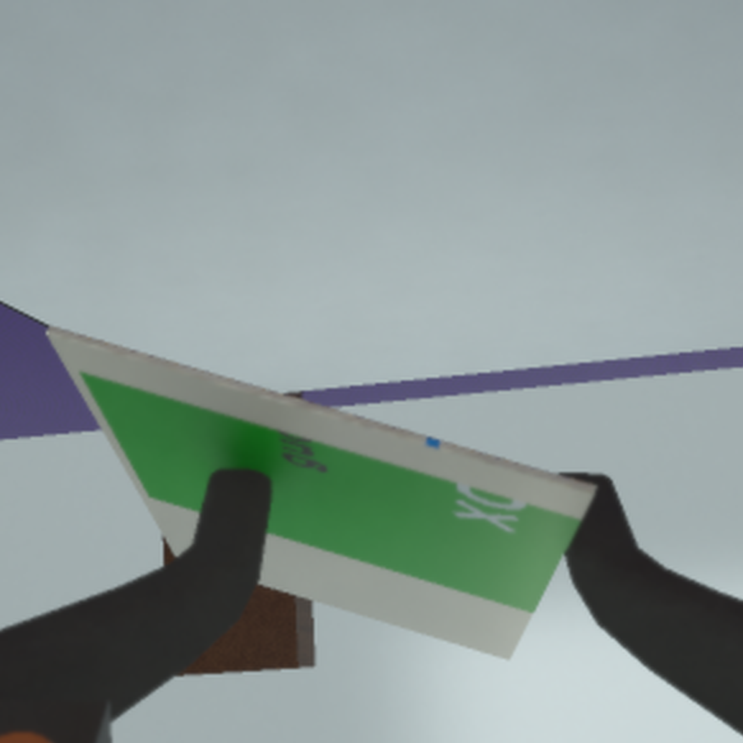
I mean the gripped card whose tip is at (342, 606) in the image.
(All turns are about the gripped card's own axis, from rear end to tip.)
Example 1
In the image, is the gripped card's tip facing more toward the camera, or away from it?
Away
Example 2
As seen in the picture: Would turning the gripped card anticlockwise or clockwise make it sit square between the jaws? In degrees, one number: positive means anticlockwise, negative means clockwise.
16.9
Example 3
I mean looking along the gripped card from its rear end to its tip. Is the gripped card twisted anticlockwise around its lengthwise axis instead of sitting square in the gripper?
No
